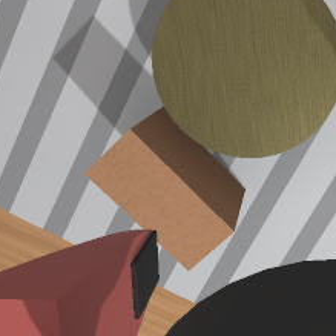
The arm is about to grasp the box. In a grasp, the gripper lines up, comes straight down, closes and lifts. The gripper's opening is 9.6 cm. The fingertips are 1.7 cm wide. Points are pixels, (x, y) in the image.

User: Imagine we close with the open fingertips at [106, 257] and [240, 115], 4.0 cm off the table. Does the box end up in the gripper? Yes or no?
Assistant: Yes
